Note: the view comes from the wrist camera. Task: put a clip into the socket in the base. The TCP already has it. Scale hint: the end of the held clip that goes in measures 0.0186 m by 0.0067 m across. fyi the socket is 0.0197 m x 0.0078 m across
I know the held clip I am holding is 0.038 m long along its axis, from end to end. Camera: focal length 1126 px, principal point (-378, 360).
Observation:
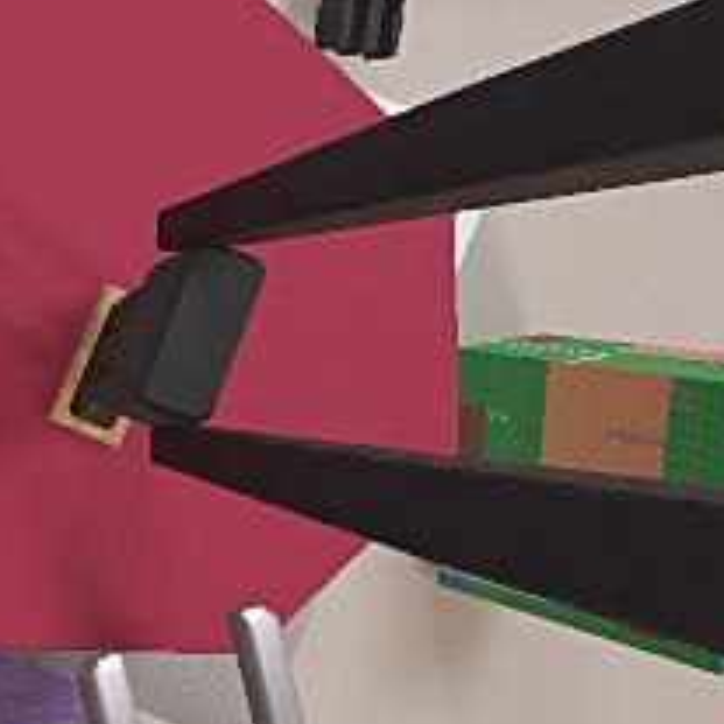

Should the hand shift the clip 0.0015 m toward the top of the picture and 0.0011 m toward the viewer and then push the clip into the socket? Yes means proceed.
No. That move goes the wrong way. Swing the clip's back end 3° toward the bottom of the picture and 6° away from the viewer, pivoting on its tip. Shift the clip 0.0015 m toward the bottom of the picture and 0.0011 m toward the viewer. Then push it straight in.
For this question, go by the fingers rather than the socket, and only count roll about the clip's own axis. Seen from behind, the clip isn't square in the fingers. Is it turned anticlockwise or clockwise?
clockwise
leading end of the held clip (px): (120, 355)
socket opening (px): (113, 365)
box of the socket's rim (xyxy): [65, 298, 161, 433]
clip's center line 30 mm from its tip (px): (181, 337)
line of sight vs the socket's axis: 20°
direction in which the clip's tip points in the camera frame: [0.17, 0.07, 0.98]
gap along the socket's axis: 0.0005 m
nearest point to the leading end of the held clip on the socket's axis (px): (114, 365)
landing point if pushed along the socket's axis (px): (119, 355)
